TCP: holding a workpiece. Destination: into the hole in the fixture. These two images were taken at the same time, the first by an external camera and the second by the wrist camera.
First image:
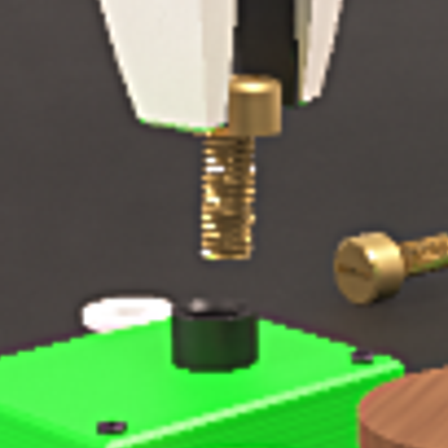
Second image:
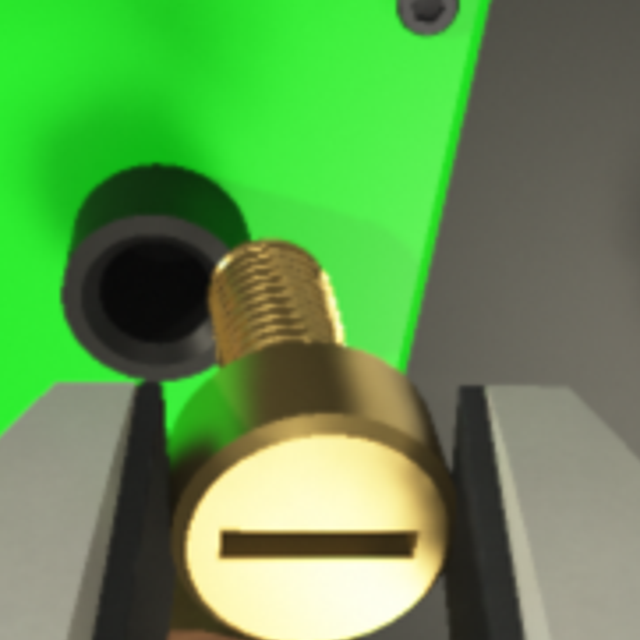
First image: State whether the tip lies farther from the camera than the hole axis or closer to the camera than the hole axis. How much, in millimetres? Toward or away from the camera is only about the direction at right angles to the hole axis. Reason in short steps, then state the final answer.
The first image: tip at [226, 255], hole at [213, 309]
The second image: tip at [268, 289], hole at [155, 302]
Let g be the gap along the axis, d the offset away from the first image's camera, and s the offset to the right in the first image
s ≈ 2.7 mm
In the first image it looks 10.2 mm out along the axis: 0.96 g + 0.27 d = 10.2
In the second image it looks -2.2 mm out along the axis: 0.49 g - 0.67 d + 0.55 s = -2.2
Solving: g = 7.5 mm, d = 11.0 mm
Answer: 11.0 mm farther
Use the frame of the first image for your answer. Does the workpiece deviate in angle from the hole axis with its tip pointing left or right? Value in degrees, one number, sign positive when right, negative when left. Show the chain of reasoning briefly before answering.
Tip at [226, 255]
30 mm back along its center line: [231, 100]
If it were straight, that would be at [221, 102]
The difference has a component of 9.7 px right
At about 5.26 px/mm, that's 9.7 / 5.26 = 1.8 mm
Its rear end leans asin(1.8 / 30) = 3° that way, so its tip points left
Answer: -3
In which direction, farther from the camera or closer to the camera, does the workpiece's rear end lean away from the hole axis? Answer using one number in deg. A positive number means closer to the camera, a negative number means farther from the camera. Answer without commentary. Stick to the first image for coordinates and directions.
-4
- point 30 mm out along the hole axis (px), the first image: [209, 153]
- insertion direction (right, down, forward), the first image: [0.03, 0.97, 0.25]
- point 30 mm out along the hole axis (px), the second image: [132, 506]
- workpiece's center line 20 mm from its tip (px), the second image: [294, 424]
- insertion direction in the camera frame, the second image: [-0.02, -0.62, 0.78]
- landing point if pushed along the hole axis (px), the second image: [268, 246]
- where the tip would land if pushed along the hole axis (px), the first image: [227, 293]
